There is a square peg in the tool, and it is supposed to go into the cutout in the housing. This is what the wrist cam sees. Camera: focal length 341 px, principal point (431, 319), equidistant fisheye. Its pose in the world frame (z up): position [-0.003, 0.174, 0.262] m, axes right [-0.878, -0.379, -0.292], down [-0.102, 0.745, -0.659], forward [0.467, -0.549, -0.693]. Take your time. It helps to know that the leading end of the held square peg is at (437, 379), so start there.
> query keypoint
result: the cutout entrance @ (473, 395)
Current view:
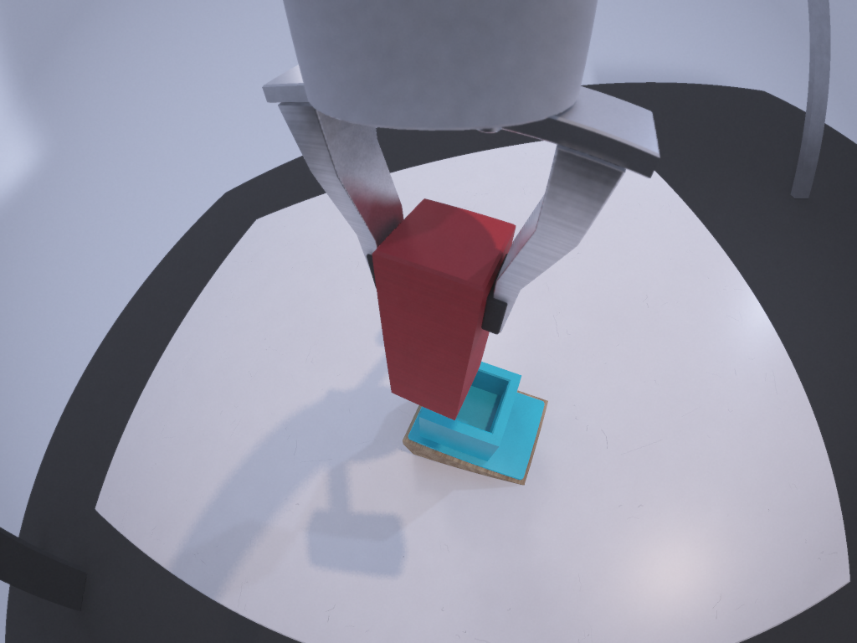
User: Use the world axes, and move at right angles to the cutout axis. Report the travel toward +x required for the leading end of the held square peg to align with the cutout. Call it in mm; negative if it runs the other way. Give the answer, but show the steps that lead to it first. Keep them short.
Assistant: Move to the right ≈ 24.0 mm, along [-0.93, -0.18, -0.33]
Move further from the camera ≈ 8.1 mm, along [0.17, -0.98, 0.06]
x: 24.0 × -0.93 + 8.1 × 0.17 = -20.9 mm
Final answer: -20.9

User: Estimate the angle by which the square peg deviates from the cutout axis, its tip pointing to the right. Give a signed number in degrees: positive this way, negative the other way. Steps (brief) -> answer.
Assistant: Tip at (437, 379)
50 mm back along its center line: (441, 328)
If it were straight, that would be at (440, 332)
The difference has a component of 0.1 px to the right
At about 2.16 px/mm, that's 0.1 / 2.16 = 0.0 mm
Its tail end leans asin(0.0 / 50) = 0° that way
Final answer: 0

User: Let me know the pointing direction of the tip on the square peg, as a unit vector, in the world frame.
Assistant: [0.33, 0.05, -0.94]

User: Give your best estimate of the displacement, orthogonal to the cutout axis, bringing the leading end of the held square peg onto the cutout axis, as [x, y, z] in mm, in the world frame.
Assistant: [-21.0, -12.2, -7.4]

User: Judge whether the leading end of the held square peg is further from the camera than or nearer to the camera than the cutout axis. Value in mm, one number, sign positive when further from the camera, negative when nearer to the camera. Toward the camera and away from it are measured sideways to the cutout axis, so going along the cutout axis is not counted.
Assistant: -8.1

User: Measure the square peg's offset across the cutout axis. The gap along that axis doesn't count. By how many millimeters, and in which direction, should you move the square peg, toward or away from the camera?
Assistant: 8.1 mm away from the camera

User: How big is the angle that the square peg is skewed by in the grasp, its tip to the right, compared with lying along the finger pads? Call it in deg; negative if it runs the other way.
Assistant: +1

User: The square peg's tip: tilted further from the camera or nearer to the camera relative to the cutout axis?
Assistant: nearer

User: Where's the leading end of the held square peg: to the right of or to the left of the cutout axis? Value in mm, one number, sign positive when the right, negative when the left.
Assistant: -24.0

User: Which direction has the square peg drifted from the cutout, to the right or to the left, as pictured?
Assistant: It has drifted to the left.

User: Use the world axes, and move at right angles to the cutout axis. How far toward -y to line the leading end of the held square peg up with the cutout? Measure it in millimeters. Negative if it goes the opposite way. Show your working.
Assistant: Move to the right ≈ 24.0 mm, along [-0.93, -0.18, -0.33]
Move further from the camera ≈ 8.1 mm, along [0.17, -0.98, 0.06]
y: 24.0 × -0.18 + 8.1 × -0.98 = -12.3 mm
Final answer: +12.3

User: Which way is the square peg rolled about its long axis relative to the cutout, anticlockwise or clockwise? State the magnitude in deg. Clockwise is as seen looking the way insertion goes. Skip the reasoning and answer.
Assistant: clockwise, 3 degrees

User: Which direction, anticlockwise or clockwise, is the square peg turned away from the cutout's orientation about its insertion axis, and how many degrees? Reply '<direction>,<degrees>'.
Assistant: clockwise,3

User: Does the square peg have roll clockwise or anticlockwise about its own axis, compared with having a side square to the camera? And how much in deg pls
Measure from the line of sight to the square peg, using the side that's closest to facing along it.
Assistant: clockwise, 20 degrees

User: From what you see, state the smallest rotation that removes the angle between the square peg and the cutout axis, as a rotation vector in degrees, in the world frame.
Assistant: [-3, 0, -1]

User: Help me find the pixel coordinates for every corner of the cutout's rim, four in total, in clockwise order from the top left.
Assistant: (455, 361), (509, 380), (491, 432), (434, 411)

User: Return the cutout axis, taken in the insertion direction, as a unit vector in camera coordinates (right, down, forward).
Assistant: [-0.02, 0.59, 0.81]

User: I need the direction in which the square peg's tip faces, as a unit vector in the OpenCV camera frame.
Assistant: [-0.03, 0.63, 0.78]

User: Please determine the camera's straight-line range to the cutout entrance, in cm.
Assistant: 23.2 cm

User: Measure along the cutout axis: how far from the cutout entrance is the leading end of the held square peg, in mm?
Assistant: 30.7 mm

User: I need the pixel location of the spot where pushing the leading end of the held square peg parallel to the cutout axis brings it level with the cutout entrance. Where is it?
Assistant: (435, 399)
